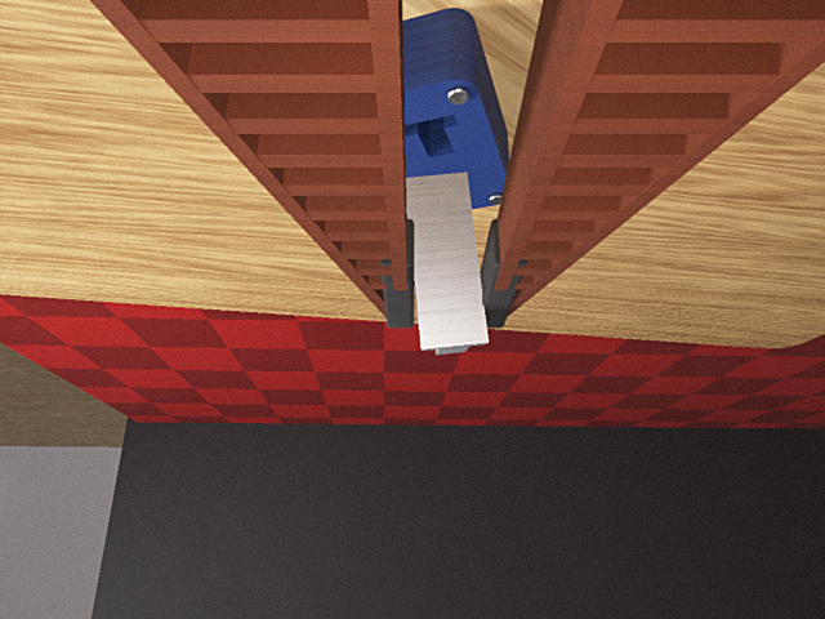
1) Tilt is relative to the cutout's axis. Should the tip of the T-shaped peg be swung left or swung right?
It should be swung right.
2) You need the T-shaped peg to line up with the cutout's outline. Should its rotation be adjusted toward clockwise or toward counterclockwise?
It should be adjusted toward counterclockwise.
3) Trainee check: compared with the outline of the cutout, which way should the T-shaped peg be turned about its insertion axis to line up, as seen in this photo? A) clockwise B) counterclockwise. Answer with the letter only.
B
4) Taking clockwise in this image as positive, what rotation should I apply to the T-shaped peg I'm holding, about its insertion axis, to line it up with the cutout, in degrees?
-18°
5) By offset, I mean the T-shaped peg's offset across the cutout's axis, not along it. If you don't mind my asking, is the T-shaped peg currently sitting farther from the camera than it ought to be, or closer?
closer
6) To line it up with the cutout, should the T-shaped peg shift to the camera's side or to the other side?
the other side
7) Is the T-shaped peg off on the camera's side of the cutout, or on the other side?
the camera's side
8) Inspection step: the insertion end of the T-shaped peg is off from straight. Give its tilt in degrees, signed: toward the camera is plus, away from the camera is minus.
12°
